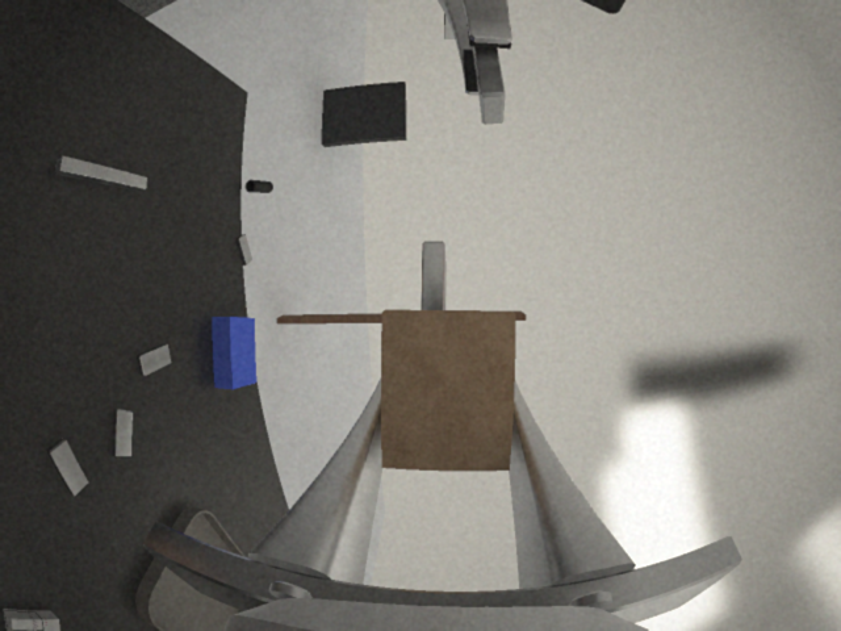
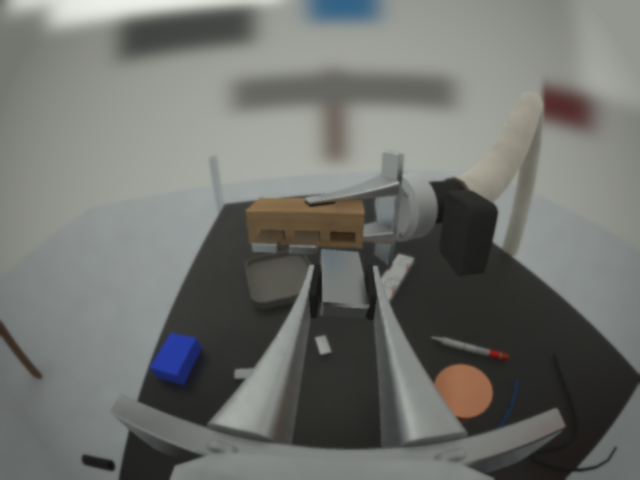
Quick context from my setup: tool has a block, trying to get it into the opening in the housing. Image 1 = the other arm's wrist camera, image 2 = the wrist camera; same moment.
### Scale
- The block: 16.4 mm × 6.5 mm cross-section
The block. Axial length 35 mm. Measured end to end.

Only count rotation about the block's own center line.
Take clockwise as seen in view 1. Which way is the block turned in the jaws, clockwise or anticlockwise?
Anticlockwise
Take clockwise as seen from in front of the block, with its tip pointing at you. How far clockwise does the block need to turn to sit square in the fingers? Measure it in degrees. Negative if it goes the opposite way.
7.6
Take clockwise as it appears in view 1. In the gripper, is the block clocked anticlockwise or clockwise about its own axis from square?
Anticlockwise
